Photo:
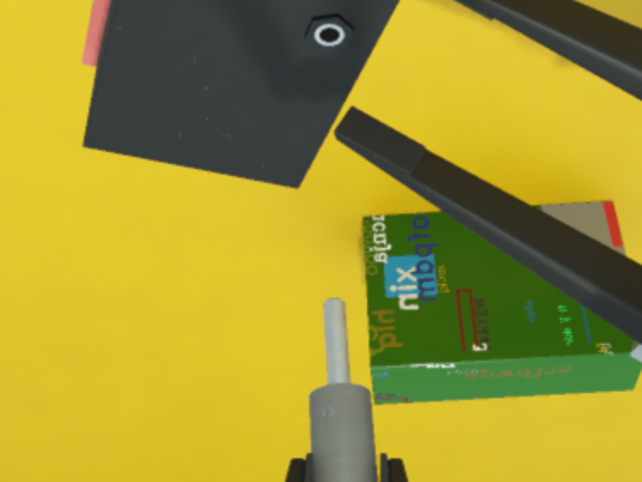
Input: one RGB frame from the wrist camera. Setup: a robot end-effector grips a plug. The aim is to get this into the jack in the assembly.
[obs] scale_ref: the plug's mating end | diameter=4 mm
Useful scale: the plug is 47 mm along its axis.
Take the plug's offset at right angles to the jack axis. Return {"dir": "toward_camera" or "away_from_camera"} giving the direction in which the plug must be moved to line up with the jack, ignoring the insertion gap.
{"dir": "toward_camera"}

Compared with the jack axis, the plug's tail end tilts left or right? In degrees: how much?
right, 2°

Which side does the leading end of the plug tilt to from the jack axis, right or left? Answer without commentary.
left

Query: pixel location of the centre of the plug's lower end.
(333, 301)

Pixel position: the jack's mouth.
(329, 35)

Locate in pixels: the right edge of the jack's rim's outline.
(339, 34)

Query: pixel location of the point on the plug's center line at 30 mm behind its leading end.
(344, 466)

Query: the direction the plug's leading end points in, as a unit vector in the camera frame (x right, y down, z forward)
[-0.06, -0.82, 0.57]

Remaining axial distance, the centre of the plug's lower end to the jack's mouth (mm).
64.4 mm

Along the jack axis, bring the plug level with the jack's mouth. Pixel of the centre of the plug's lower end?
(327, 44)
